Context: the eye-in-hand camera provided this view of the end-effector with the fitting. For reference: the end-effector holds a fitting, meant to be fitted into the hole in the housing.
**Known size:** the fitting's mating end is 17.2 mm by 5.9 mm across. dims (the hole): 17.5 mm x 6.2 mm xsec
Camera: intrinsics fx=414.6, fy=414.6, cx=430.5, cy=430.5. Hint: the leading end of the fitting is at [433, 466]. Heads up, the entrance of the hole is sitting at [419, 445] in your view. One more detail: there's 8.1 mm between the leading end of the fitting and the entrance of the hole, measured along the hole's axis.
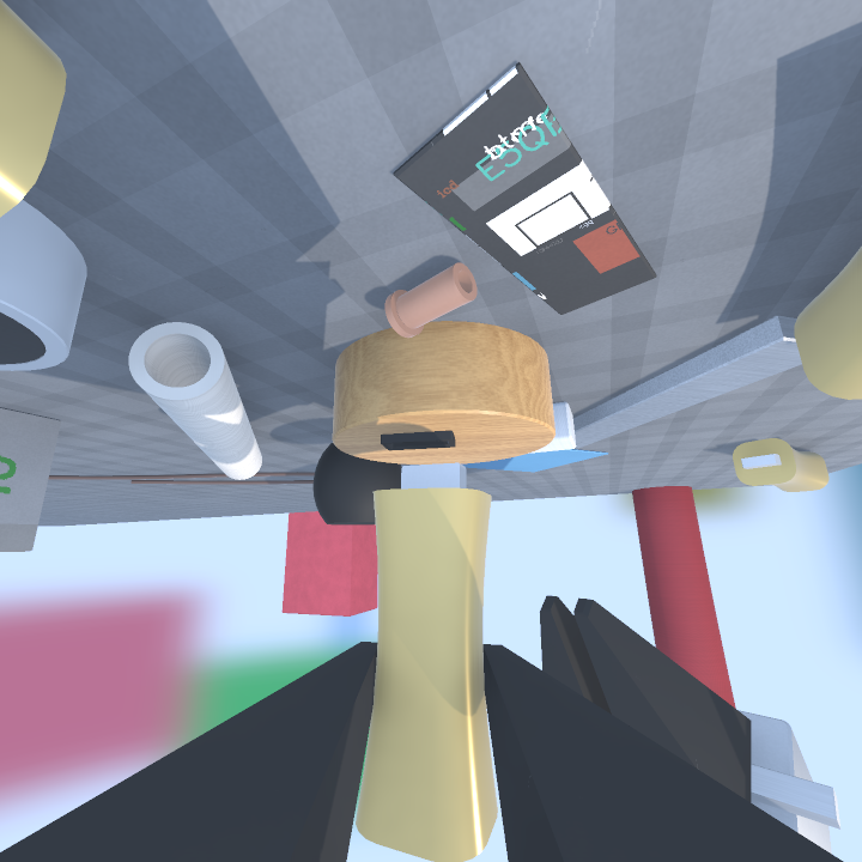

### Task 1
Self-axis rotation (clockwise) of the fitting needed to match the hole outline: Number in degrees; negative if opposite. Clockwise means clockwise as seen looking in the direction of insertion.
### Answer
13

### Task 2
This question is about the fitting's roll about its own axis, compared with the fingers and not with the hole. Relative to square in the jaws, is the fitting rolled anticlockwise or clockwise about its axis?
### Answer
Anticlockwise

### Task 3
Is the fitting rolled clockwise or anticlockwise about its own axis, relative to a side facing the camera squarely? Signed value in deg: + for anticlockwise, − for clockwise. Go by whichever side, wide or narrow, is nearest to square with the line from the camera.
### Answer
21

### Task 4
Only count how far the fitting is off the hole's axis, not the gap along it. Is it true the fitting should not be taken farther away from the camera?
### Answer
No

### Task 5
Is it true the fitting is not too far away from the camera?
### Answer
Yes

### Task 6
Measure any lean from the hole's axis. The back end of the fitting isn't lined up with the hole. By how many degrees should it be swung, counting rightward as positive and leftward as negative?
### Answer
+2°

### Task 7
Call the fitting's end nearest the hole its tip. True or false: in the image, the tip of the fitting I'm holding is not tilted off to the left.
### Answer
True

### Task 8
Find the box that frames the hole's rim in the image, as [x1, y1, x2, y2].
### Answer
[388, 441, 448, 448]

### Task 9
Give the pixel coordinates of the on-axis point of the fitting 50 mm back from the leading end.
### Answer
[430, 663]

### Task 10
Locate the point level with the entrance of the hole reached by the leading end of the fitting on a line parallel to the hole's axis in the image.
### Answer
[433, 438]

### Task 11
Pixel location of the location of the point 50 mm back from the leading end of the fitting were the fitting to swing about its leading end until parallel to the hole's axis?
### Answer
[438, 663]

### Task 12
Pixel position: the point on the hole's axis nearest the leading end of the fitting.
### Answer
[419, 471]
